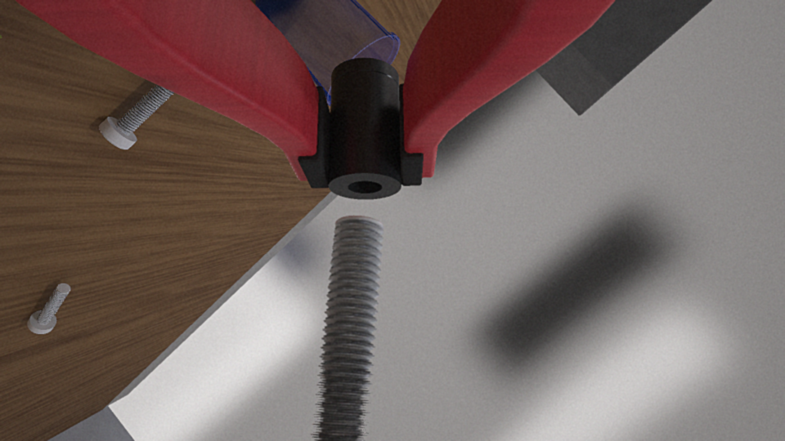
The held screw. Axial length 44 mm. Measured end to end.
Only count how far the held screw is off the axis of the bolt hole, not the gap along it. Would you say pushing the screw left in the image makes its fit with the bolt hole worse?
Yes
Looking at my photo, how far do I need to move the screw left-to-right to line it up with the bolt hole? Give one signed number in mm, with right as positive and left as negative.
+1.0 mm
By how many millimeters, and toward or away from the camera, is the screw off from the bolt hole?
39.9 mm toward the camera.
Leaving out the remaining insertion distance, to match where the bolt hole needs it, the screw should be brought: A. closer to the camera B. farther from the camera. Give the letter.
B
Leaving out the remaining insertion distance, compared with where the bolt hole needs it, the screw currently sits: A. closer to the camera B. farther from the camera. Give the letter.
A
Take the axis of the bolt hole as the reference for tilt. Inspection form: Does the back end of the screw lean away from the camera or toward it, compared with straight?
The back end leans 4° toward the camera.
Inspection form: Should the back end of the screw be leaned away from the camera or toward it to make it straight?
The back end should be leaned 4° away from the camera.
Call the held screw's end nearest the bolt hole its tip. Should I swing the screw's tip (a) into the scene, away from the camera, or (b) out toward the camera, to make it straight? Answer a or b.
b
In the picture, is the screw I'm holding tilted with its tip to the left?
No
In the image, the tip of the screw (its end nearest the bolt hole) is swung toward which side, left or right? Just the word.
right
